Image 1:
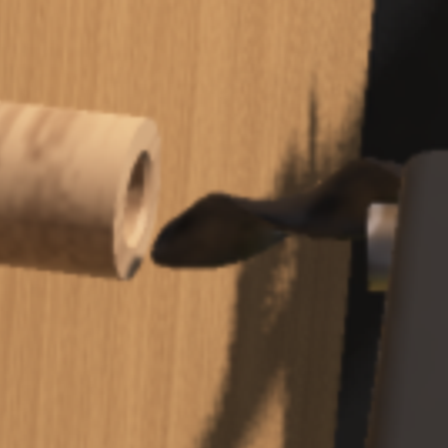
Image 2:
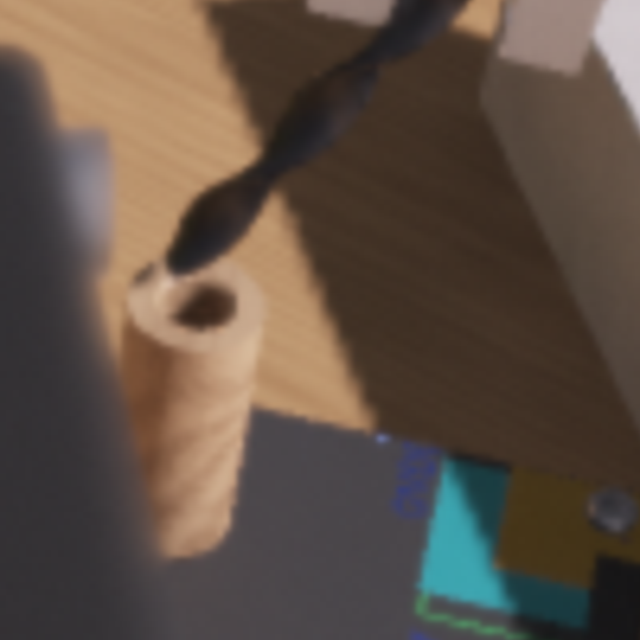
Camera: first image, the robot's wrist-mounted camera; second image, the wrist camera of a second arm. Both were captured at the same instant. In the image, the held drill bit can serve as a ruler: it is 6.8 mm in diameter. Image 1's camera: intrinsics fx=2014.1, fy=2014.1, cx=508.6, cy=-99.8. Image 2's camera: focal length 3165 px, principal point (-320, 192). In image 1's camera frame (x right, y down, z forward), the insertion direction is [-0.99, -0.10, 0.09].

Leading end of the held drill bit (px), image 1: (171, 239)
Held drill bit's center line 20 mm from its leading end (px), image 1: (338, 203)
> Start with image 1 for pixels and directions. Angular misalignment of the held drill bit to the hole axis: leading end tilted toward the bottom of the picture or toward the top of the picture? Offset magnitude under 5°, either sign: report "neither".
Down
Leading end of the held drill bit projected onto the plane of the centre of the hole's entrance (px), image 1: (134, 235)
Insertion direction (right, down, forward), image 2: [0.01, 0.72, 0.69]
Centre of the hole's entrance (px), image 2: (196, 301)
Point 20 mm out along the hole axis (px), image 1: (352, 224)
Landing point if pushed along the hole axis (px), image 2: (172, 285)
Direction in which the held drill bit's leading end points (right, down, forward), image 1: [-0.81, 0.25, 0.54]
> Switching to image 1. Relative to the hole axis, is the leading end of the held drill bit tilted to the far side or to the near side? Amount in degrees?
Far side, 32°
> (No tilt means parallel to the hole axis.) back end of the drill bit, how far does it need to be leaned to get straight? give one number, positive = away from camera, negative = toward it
+32°
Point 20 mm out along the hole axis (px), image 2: (216, 166)
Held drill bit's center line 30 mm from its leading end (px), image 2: (359, 72)
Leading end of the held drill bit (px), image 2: (175, 263)
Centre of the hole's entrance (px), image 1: (138, 199)
